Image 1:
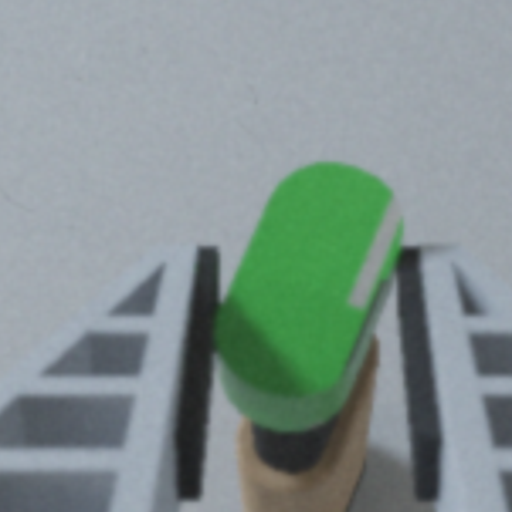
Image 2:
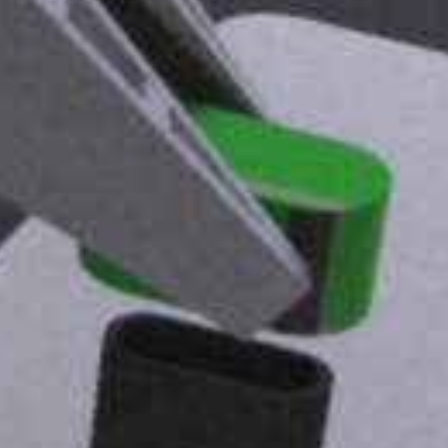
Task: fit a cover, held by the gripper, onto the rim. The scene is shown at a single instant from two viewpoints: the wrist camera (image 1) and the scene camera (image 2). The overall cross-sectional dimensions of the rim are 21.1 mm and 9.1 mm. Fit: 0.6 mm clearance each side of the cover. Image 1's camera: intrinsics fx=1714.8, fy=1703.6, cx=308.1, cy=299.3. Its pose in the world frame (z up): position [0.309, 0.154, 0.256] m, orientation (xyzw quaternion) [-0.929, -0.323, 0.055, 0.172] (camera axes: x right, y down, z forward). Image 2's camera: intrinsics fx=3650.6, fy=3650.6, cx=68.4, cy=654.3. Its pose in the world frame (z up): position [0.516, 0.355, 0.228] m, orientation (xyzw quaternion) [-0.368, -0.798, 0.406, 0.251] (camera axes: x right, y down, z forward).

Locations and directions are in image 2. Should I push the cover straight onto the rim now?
Yes. It's lined up and straight, so guide it straight on.
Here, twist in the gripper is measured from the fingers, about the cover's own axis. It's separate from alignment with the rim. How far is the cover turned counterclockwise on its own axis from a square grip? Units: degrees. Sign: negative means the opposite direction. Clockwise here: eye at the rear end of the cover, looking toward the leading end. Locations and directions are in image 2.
-21.7
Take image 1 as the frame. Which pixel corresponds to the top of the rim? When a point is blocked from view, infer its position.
x=310, y=336
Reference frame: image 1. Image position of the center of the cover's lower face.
x=308, y=317
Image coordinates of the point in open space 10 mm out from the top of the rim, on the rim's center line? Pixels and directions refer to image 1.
x=310, y=305
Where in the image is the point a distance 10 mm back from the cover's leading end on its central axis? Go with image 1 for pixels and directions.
x=310, y=284
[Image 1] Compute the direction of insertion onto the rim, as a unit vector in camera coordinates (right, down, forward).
[-0.01, 0.35, 0.94]
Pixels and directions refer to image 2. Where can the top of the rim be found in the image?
x=218, y=354
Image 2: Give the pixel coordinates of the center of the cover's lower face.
x=224, y=280
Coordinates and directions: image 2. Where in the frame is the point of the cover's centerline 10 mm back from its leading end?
x=238, y=177
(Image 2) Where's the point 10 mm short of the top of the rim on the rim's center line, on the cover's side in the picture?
x=232, y=253
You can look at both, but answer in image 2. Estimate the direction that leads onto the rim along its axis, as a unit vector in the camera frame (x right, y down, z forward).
[-0.10, 0.83, 0.54]
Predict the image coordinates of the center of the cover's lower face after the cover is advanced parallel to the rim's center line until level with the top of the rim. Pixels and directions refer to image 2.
x=213, y=352
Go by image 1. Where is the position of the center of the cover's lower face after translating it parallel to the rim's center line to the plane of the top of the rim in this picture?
x=307, y=339
